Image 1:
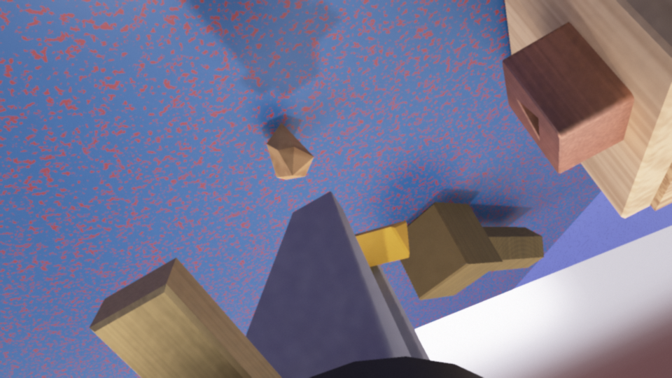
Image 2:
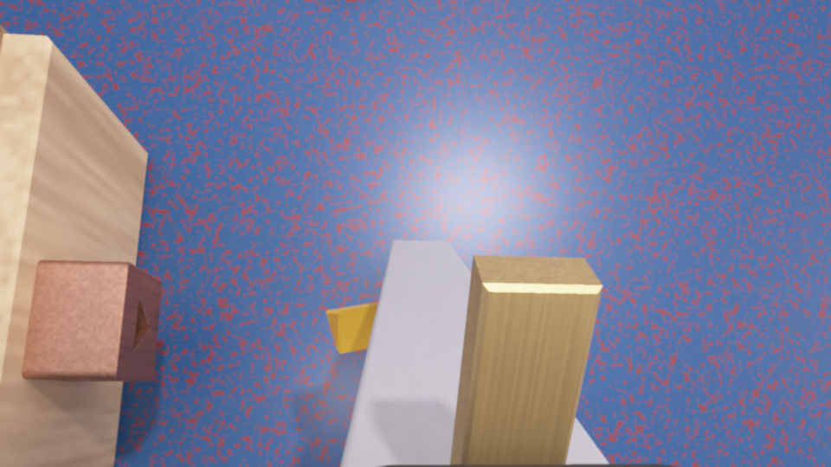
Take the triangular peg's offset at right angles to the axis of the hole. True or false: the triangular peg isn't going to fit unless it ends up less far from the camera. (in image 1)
False
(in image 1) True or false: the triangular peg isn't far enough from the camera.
True
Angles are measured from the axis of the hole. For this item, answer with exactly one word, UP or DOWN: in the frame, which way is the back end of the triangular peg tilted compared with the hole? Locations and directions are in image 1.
UP
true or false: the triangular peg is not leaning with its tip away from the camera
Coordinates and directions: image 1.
true
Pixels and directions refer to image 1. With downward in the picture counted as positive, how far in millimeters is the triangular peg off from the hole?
+10.8 mm
